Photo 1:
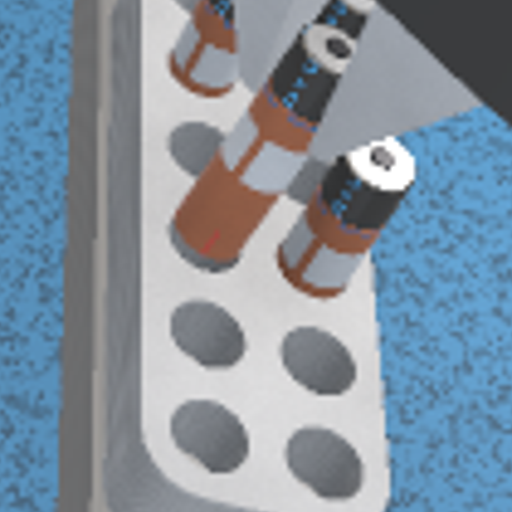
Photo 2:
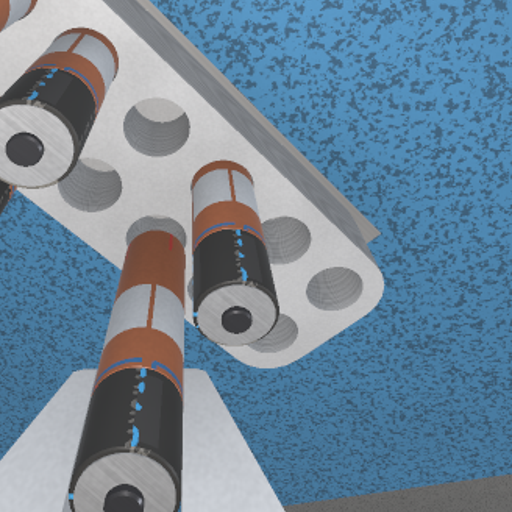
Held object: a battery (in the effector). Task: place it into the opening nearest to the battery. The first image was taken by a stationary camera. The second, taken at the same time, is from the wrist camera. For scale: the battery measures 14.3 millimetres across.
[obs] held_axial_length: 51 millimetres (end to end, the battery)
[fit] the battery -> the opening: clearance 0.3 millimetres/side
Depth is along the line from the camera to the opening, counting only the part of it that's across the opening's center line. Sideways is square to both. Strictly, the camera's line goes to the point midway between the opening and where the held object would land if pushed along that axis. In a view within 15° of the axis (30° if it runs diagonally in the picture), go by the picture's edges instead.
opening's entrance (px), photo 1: (205, 239)
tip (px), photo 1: (206, 232)
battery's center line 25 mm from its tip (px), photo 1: (269, 144)
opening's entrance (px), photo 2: (156, 239)
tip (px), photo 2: (155, 257)
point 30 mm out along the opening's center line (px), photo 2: (143, 362)
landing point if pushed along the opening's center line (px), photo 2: (156, 245)
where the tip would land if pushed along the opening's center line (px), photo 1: (199, 244)

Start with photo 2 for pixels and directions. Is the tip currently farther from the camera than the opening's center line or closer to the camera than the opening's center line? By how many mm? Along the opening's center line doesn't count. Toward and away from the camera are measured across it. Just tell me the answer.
1.8 mm farther

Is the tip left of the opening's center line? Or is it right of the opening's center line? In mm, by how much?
0.3 mm right

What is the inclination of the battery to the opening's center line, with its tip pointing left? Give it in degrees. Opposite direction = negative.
-1

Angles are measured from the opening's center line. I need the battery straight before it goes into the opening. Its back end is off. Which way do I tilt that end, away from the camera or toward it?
Away from the camera.

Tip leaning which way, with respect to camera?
Away from the camera.
